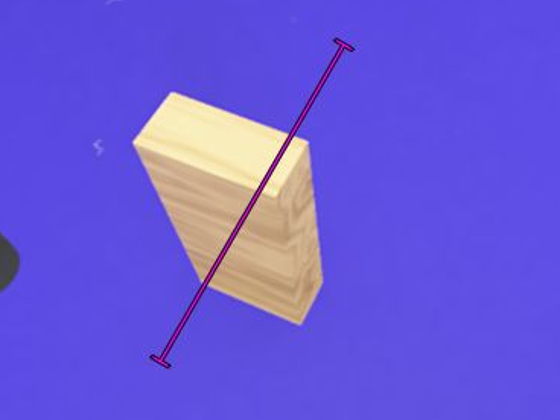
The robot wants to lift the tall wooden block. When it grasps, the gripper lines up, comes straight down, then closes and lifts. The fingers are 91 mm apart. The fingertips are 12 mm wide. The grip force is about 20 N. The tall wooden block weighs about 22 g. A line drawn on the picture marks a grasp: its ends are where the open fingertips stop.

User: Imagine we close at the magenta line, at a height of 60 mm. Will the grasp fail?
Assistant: No.
